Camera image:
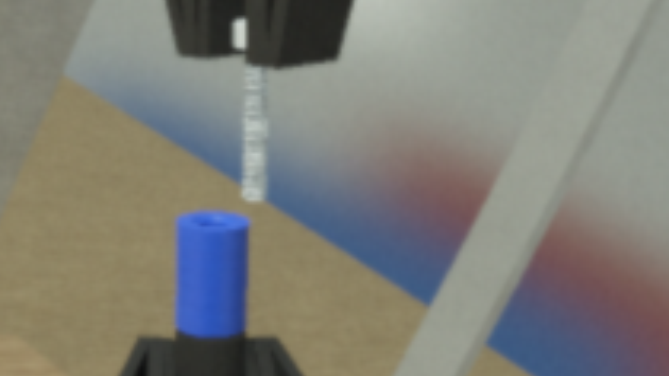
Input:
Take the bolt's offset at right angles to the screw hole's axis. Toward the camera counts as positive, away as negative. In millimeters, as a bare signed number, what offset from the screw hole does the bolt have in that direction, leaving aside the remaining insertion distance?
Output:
6.4
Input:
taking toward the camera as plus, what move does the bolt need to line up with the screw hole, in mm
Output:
-6.4 mm
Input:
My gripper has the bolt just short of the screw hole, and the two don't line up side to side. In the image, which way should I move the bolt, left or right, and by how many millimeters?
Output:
Left, 5.1 mm
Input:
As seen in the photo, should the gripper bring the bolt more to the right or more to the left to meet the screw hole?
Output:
It should bring it more to the left.
